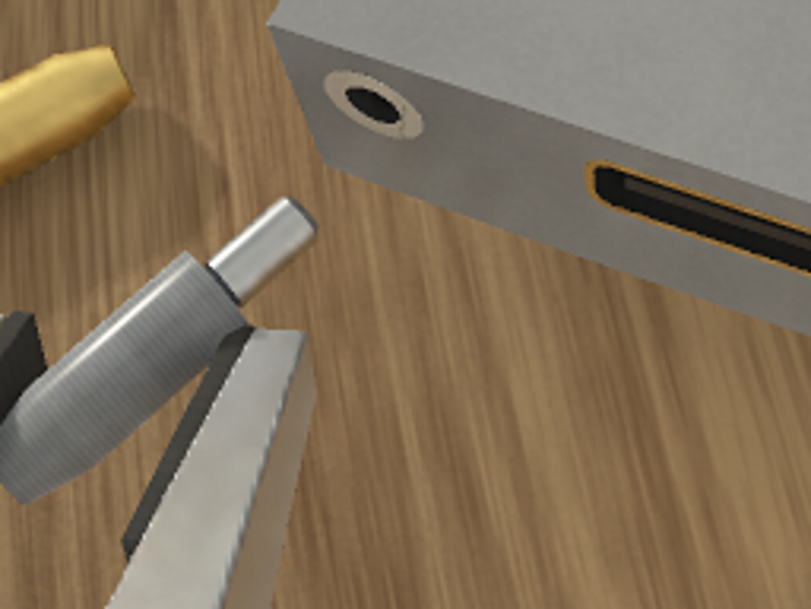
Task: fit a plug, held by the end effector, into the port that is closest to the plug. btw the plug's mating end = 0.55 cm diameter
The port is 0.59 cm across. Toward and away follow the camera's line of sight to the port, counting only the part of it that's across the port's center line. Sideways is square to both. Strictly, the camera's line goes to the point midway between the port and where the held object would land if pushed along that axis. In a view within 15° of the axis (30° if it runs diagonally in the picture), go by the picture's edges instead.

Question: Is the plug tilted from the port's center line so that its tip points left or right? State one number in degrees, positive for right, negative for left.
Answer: 20
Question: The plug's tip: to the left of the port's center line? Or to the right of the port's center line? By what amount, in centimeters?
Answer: 0.1 cm left
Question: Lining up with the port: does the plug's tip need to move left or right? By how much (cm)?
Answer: 0.1 cm right
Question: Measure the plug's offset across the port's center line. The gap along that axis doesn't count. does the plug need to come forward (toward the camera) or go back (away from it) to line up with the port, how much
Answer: forward, 3 mm
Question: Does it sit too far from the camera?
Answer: Yes.
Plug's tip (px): (305, 213)
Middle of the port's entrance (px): (373, 105)
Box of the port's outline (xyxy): [346, 86, 400, 123]
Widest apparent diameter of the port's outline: 61 px
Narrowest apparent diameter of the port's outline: 25 px
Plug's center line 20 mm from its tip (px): (143, 354)
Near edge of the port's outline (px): (379, 93)
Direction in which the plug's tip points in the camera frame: [0.68, -0.63, 0.37]
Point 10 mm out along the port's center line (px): (325, 191)
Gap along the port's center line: 1.2 cm
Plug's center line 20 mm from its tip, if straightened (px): (205, 400)
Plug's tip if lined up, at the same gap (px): (315, 208)
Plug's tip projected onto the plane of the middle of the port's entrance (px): (362, 111)
